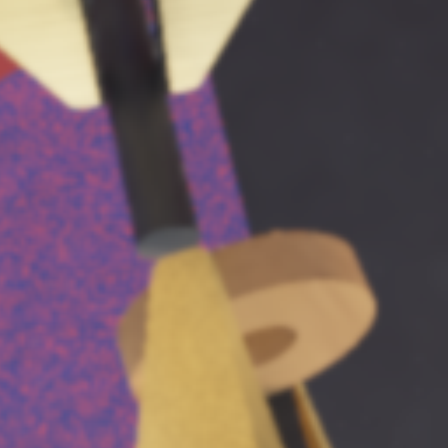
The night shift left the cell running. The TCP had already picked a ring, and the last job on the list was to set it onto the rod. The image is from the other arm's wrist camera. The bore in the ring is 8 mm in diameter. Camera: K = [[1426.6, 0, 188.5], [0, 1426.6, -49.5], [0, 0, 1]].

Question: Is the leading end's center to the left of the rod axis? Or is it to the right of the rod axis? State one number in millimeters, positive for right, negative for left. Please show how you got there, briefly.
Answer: Leading end at (236, 299), rod at (169, 243)
Gap along the axis ≈ 7.9 mm
Pushed straight on, it lands at (217, 222)
Its miss has a component of 51.7 px right
Scale that way ≈ 10.72 px/mm
Offset = 51.7 / 10.72 = 4.8 mm
Answer: 4.8
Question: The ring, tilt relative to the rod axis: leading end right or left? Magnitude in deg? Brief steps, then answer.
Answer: Leading end at (236, 299)
10 mm back along its center line: (274, 403)
If it were straight, that would be at (263, 406)
The difference has a component of 11.6 px right
At about 11.74 px/mm, that's 11.6 / 11.74 = 1.0 mm
Its back end leans asin(1.0 / 10) = 6° that way, so its leading end points left
Answer: Left, 6°
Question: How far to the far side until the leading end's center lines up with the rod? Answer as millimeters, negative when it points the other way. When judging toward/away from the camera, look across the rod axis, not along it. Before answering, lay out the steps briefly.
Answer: Leading end at (236, 299), rod at (169, 243)
Gap along the axis ≈ 7.9 mm
Pushed straight on, it lands at (217, 222)
Its miss has a component of 9.4 px to the near side
Scale that way ≈ 5.01 px/mm
Offset = 9.4 / 5.01 = 1.9 mm
Answer: 1.9
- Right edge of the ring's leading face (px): (353, 258)
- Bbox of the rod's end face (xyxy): [136, 226, 201, 260]
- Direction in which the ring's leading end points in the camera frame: [-0.30, -0.73, 0.61]
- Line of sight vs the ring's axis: 66°
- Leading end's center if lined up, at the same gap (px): (186, 321)
